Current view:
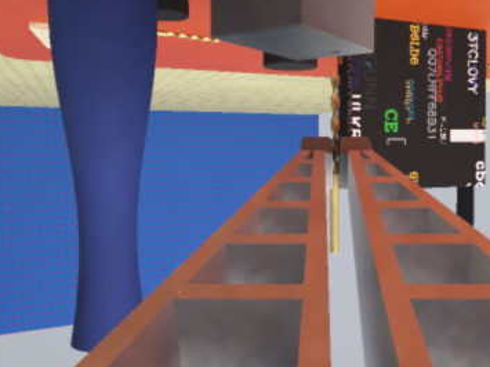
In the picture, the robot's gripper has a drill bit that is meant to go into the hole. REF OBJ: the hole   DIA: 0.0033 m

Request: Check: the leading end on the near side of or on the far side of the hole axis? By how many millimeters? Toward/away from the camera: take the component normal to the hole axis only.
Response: Hard to tell from this view: probably between 3.0 mm to the near side and 8.0 mm to the far side. I'd look again from closer, or from another side.
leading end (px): (334, 74)
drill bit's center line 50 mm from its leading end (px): (334, 225)
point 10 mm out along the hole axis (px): (334, 82)
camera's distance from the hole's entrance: 16.9 cm
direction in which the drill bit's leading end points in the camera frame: [0.00, -1.00, -0.04]
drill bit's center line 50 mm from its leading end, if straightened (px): (334, 225)
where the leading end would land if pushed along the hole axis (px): (334, 51)
